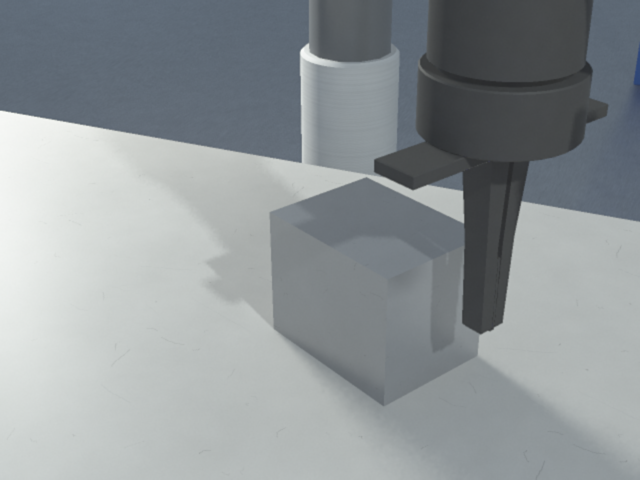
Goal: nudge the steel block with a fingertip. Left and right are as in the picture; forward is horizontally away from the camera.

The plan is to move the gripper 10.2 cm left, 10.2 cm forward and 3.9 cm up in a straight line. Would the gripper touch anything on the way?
Yes.
